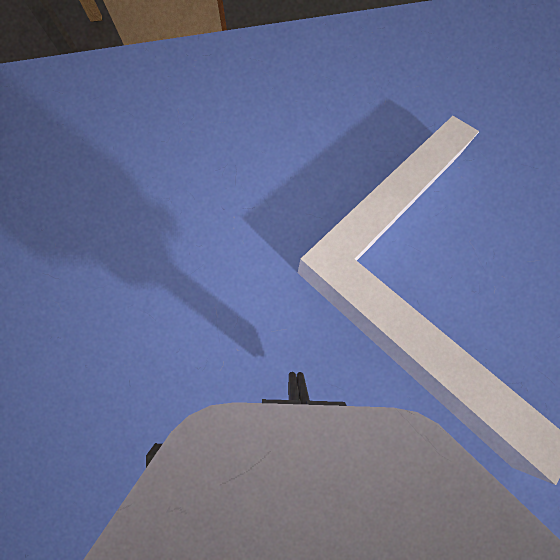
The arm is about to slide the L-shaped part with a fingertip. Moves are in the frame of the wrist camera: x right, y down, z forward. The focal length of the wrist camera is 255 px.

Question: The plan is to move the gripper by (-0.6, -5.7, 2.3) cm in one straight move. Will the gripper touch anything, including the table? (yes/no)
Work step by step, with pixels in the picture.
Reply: Path of the gripper's tip: (295, 382) to (283, 273)
Height above the table: 1.3 cm to 1.1 cm
Nothing is in the way.
Answer: no
